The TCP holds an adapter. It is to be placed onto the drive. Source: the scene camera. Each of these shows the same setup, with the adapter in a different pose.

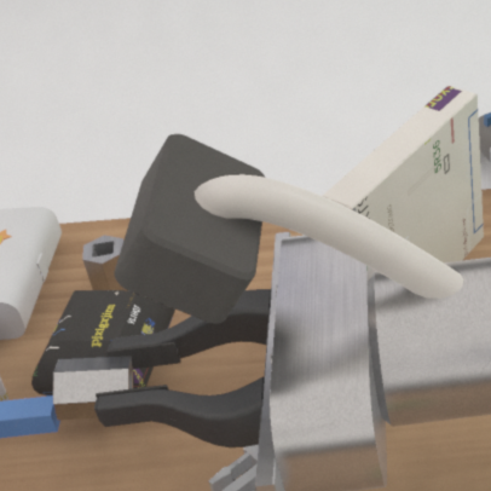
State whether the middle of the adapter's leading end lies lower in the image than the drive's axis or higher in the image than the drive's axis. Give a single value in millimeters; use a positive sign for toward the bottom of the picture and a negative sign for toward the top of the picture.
-8.3
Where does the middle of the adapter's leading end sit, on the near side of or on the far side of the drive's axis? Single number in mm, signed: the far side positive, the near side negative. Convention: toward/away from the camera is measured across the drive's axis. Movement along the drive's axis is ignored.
-3.9
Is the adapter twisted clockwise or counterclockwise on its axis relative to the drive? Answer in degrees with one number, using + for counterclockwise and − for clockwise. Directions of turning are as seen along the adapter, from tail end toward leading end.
-20
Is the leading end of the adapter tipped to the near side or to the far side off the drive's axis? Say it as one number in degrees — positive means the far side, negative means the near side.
-9
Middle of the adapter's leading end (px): (57, 389)
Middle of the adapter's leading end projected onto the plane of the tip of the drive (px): (51, 390)

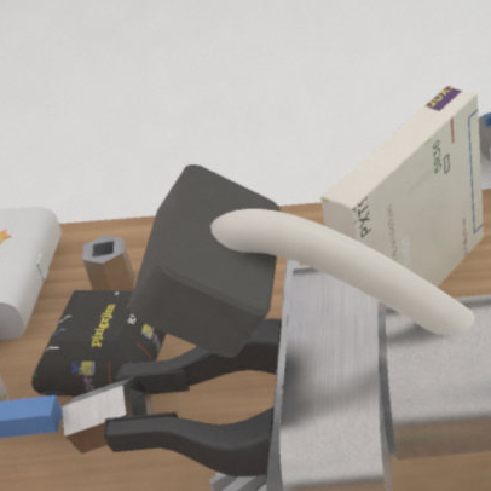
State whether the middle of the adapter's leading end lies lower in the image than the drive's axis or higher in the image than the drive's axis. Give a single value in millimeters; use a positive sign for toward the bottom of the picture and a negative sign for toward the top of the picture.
5.0
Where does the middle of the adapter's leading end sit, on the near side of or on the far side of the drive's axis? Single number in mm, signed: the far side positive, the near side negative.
5.6
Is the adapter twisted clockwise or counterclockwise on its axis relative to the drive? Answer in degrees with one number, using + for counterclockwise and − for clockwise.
29
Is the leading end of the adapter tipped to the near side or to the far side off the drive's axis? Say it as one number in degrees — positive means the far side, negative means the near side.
16
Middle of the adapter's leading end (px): (78, 425)
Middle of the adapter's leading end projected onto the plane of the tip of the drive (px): (62, 427)
